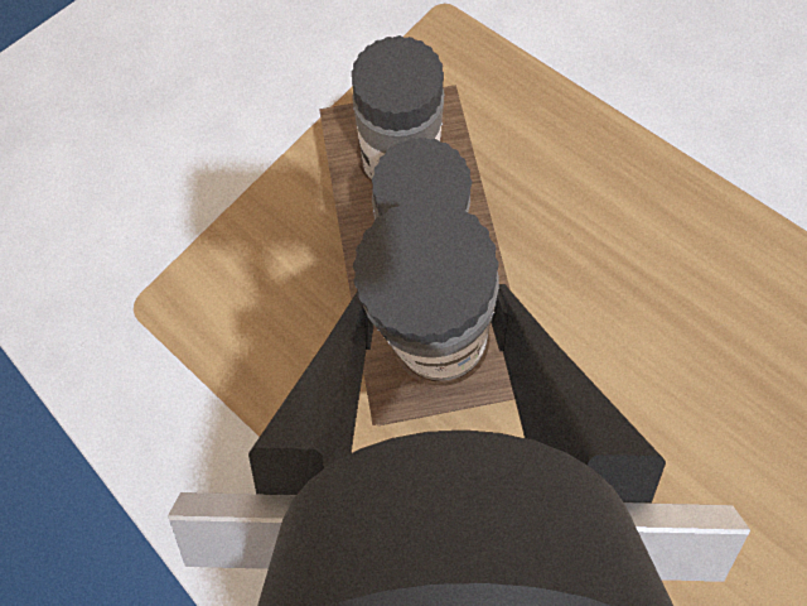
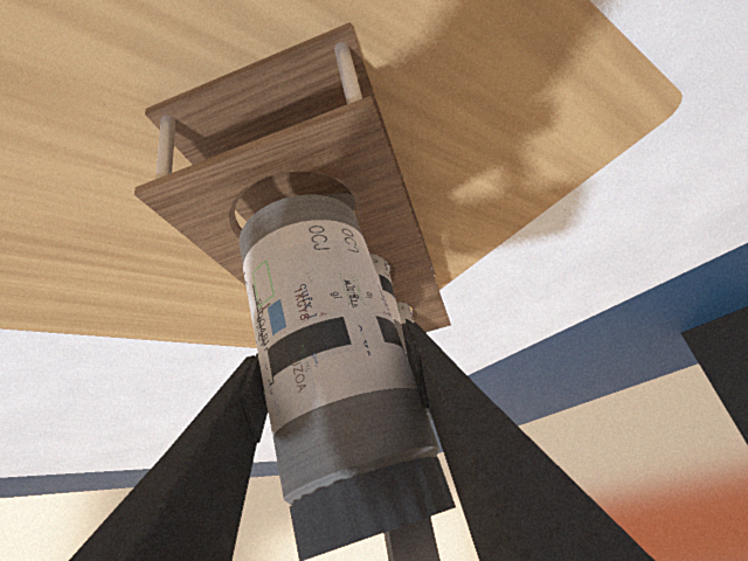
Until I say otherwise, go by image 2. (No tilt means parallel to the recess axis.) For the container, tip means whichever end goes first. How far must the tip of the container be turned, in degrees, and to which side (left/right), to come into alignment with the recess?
6.4 degrees, right
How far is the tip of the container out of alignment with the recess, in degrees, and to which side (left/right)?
6.4 degrees, left
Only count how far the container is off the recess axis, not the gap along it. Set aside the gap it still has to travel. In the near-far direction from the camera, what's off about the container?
It's too near the camera.
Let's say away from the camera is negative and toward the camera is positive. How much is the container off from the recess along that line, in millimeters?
+1.6 mm
